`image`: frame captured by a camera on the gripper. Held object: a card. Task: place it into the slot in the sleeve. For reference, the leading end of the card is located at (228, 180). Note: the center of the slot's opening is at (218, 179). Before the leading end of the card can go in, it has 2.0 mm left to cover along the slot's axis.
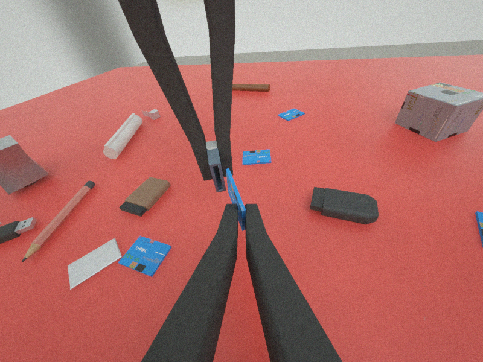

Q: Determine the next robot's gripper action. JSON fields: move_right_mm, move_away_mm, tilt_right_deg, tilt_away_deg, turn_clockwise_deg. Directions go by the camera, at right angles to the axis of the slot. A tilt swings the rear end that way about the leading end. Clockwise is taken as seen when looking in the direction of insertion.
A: {"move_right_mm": -6.3, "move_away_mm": -1.3, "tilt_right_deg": -7, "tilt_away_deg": 0, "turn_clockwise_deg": -3}
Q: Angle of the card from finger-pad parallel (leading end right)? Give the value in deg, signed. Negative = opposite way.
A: -18.4
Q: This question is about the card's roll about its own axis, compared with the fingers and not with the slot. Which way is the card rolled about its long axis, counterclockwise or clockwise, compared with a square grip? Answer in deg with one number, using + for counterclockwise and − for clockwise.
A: 0.3
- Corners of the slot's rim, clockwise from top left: (212, 166), (217, 165), (223, 189), (218, 190)
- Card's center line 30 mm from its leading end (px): (242, 218)
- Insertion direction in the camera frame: [-0.20, -0.76, 0.61]
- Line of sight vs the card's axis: 51.1 deg
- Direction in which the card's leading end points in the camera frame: [-0.32, -0.73, 0.60]
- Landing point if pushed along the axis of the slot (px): (227, 178)
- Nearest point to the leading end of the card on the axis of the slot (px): (218, 181)
